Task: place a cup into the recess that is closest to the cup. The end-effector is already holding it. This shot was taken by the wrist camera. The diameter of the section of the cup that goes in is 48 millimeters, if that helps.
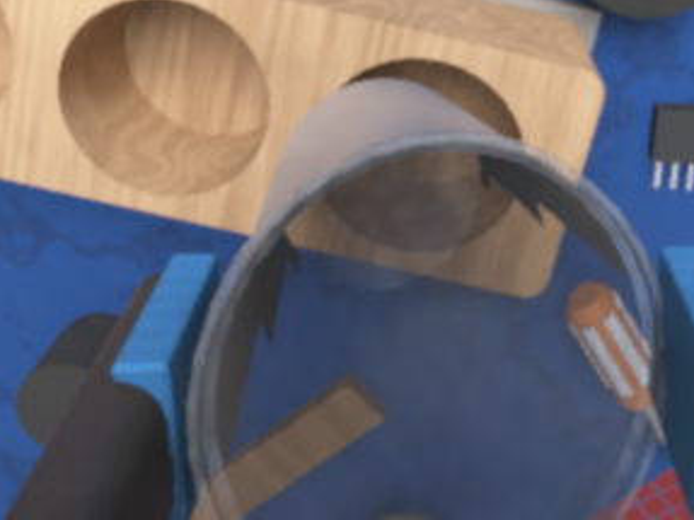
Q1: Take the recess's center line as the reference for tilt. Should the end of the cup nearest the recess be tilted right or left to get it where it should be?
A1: right
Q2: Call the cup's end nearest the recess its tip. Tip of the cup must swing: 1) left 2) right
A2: 2
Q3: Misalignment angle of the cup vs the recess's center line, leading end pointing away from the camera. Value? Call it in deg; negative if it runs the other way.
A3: 19
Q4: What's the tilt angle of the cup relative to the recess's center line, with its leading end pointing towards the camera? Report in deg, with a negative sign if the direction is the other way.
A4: -19
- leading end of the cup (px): [382, 184]
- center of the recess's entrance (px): [417, 158]
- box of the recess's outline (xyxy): [311, 58, 524, 252]
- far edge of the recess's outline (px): [396, 250]
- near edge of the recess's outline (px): [440, 61]
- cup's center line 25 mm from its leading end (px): [393, 220]
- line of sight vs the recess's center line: 30 deg
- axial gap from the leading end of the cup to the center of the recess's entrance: 12.4 mm
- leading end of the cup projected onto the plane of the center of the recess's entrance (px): [389, 156]
